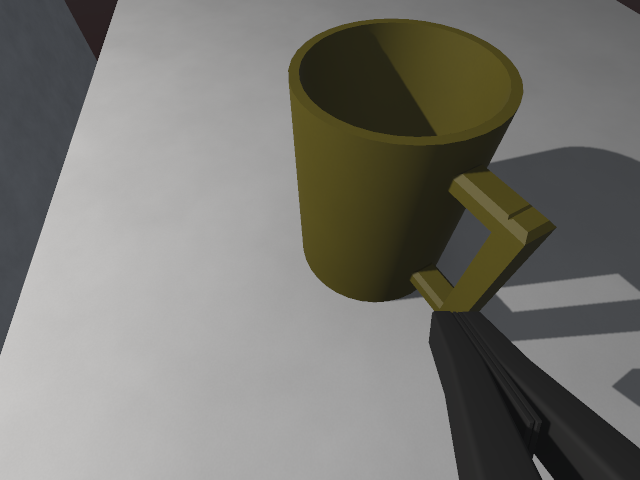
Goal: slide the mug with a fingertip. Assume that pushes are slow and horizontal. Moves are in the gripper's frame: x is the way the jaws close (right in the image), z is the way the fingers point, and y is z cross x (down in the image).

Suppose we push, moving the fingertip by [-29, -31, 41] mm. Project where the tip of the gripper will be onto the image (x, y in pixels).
[337, 182]

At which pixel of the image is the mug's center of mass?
[387, 196]

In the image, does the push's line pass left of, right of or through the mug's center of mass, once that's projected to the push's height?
Left of it

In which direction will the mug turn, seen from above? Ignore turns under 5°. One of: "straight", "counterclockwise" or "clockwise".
clockwise

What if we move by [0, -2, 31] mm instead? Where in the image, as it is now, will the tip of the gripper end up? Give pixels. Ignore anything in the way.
[422, 272]

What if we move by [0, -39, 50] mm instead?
[417, 158]

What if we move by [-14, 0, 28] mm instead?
[381, 281]

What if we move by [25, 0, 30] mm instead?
[496, 279]
